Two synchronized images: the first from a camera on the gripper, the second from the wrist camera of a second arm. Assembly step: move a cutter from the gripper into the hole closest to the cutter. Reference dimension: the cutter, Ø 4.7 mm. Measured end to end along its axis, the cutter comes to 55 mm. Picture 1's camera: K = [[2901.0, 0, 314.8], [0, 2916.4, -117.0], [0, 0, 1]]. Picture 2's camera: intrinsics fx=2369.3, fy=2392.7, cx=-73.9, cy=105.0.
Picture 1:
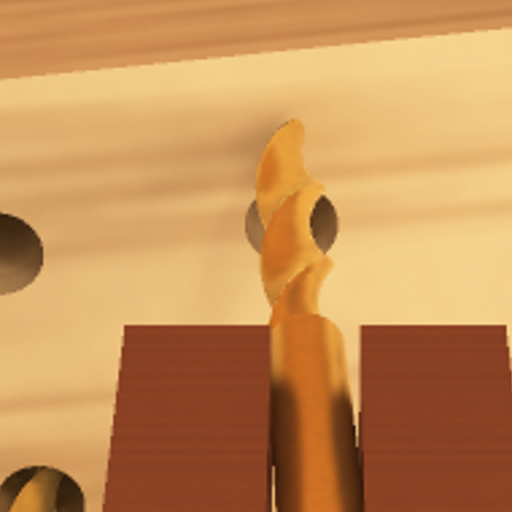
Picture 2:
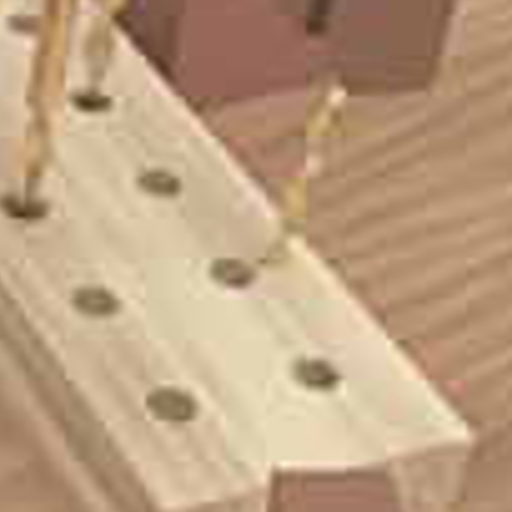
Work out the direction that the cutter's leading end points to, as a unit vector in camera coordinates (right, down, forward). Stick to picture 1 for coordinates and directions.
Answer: [-0.05, -0.30, 0.95]
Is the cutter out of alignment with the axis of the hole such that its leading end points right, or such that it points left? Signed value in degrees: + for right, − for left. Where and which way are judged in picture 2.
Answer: -6
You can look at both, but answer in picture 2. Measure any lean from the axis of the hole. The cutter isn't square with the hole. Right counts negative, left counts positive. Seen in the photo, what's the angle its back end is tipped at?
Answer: -6°
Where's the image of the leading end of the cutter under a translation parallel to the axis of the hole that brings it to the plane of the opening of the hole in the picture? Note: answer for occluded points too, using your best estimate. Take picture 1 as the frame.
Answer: (286, 146)
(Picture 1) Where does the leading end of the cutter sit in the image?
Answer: (286, 149)
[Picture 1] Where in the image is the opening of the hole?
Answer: (291, 225)
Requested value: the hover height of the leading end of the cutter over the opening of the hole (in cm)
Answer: 0.04 cm
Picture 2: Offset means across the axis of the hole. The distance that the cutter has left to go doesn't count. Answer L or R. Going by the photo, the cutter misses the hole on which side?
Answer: R
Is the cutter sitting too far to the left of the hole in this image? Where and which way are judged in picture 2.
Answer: No
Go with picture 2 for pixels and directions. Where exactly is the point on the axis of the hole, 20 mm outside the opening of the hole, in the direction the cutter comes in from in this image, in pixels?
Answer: (261, 150)
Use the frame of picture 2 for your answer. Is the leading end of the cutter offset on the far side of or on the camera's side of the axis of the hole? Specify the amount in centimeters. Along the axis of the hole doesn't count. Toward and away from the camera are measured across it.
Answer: Far side, 0.36 cm
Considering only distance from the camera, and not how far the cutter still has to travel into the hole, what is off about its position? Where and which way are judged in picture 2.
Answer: It is too far from the camera
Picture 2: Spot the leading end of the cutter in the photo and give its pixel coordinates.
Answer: (273, 265)
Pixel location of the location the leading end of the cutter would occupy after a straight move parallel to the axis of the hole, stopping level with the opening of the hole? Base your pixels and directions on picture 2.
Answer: (273, 267)
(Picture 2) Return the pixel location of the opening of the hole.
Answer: (232, 273)
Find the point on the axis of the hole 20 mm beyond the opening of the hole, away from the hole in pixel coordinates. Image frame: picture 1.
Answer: (289, 378)
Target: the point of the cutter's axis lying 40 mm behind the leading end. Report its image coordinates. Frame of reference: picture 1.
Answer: (312, 424)
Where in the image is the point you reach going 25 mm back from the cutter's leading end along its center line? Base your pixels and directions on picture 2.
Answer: (330, 115)
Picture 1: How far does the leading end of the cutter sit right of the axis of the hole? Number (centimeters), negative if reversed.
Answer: -0.04
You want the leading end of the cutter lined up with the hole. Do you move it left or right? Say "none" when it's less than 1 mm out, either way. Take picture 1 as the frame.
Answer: none
